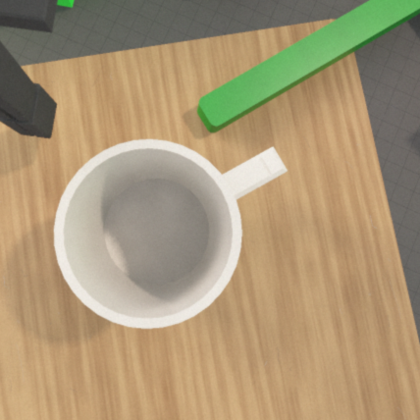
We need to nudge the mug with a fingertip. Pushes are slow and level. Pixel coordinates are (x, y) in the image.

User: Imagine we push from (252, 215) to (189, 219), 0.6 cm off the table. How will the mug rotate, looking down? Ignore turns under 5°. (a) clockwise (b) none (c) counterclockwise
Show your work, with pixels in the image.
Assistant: In the image, it goes mostly left.
The center of mass is at (165, 224).
The push's line passes through the center of mass.
Pushing left, through the center of mass, slides it with almost no turn.
Answer: b
